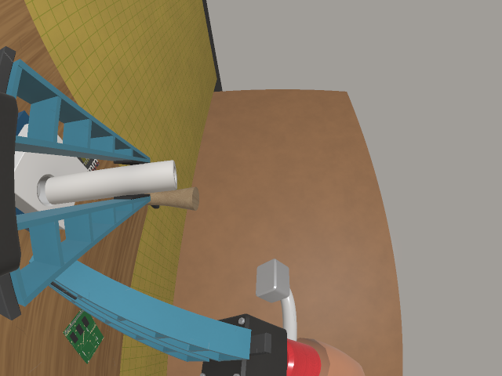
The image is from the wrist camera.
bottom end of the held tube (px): (52, 191)
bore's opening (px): (48, 190)
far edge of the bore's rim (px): (58, 190)
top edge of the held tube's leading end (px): (51, 177)
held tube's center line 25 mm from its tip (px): (77, 187)
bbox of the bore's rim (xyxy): [38, 176, 58, 204]
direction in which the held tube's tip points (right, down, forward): [-0.97, 0.11, -0.19]
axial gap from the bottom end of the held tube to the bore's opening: 3.2 mm
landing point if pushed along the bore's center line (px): (50, 191)
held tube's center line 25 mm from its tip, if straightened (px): (72, 191)
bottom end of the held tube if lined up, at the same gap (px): (50, 190)
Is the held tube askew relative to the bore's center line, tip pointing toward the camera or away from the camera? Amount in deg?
15.8 degrees toward
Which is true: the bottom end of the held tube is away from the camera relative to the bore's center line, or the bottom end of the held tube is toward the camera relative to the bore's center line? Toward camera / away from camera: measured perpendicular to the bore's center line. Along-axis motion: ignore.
away
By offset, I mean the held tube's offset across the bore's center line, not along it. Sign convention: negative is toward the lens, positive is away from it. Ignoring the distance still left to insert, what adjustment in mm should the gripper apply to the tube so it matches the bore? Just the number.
-1.8
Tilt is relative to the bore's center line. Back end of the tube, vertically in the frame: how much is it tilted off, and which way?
6.4°, up
